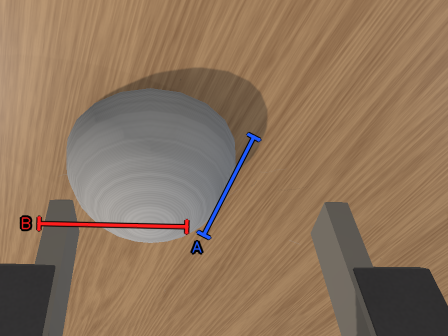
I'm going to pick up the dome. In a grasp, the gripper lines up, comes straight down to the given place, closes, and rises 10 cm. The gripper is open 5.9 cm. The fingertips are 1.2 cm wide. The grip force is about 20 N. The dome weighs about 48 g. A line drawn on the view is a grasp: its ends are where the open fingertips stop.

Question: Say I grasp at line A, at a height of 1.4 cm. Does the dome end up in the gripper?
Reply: No
